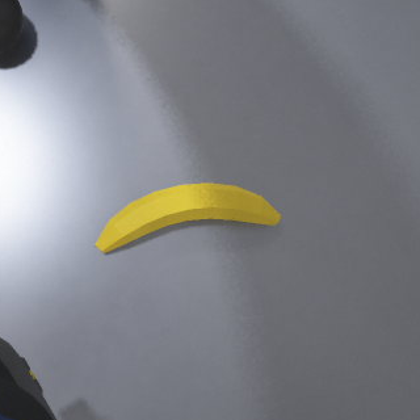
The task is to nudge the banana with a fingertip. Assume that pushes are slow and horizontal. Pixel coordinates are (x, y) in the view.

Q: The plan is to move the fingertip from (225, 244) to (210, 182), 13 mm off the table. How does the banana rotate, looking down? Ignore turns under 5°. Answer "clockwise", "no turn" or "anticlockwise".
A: anticlockwise
